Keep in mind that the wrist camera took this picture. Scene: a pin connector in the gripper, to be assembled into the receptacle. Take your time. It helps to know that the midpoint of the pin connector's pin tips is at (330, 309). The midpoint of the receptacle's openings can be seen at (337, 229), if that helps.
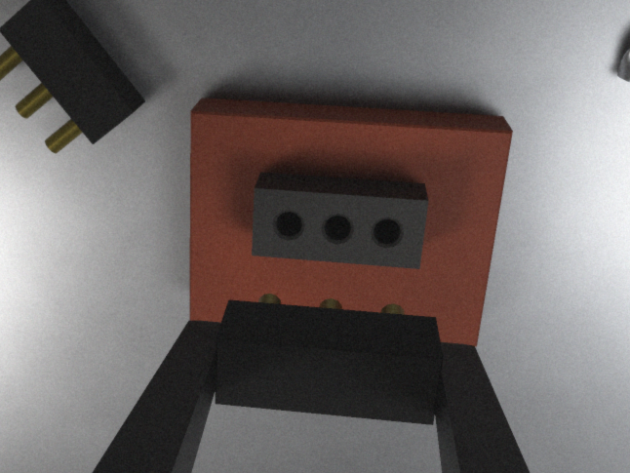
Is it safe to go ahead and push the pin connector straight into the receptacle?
Yes. It's lined up and straight, so push it straight in.
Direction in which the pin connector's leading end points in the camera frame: [0.13, -0.41, 0.90]
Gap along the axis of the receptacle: 45.0 mm
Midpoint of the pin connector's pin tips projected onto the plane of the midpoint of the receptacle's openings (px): (337, 228)
